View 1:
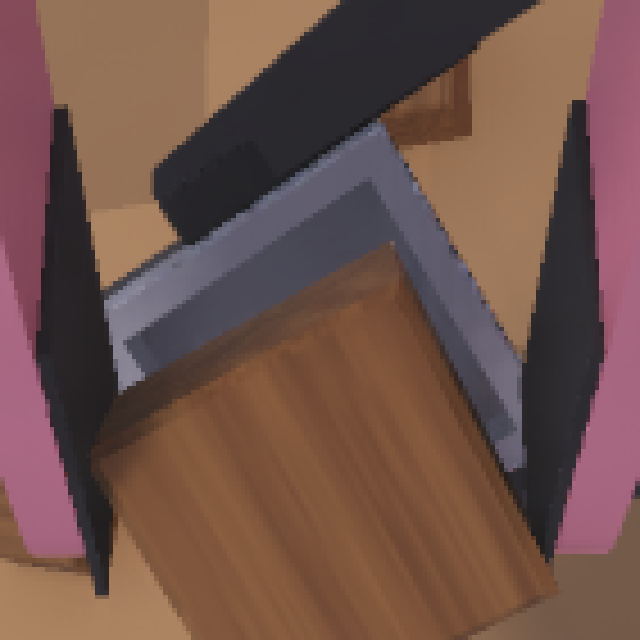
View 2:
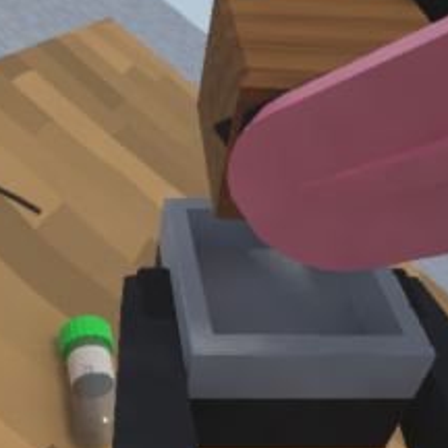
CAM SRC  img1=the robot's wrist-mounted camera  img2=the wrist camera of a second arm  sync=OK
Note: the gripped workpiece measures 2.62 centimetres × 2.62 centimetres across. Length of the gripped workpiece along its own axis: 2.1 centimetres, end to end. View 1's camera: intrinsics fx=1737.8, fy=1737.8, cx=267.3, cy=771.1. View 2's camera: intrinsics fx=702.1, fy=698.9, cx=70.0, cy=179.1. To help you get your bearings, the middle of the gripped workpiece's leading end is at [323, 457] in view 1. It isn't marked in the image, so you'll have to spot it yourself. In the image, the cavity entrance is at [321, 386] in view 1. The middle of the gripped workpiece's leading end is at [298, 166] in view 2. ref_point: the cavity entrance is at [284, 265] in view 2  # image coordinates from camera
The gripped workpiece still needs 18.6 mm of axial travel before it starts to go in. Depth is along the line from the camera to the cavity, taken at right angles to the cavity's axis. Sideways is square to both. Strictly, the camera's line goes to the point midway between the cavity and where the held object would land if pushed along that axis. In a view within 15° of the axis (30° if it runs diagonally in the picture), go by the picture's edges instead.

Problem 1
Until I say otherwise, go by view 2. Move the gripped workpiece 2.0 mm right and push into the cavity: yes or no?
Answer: No. Turn the gripped workpiece 4.1° counterclockwise, as seen from its tail end. Then make that move, and push it straight in.

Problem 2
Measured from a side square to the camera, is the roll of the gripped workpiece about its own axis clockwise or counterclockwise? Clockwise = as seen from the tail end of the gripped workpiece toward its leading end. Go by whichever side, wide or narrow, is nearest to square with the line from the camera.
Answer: Counterclockwise

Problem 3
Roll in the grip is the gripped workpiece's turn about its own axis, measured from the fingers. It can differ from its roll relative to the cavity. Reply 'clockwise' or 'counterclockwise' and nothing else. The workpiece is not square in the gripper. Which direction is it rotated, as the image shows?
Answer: counterclockwise

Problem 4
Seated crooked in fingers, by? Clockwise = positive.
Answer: -28.1°

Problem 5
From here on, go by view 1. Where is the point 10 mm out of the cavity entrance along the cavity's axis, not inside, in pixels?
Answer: [322, 410]

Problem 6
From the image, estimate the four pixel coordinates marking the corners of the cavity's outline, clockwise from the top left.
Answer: [122, 342], [369, 177], [518, 429], [279, 576]

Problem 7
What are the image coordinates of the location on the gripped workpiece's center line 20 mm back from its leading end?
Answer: [323, 525]

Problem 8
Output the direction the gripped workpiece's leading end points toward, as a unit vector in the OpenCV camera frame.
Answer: [0.03, -0.41, 0.91]

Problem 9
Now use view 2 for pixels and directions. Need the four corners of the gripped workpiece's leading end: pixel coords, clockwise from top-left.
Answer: [202, 114], [363, 122], [416, 229], [219, 219]

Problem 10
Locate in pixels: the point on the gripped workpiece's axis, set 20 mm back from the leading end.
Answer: [335, 35]

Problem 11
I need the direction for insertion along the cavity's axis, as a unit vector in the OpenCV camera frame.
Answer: [-0.02, 0.78, 0.62]

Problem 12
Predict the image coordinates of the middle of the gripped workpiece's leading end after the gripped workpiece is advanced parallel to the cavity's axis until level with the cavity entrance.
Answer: [271, 261]

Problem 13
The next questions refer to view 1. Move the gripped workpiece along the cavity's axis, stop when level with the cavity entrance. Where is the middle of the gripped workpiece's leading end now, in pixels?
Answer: [322, 408]
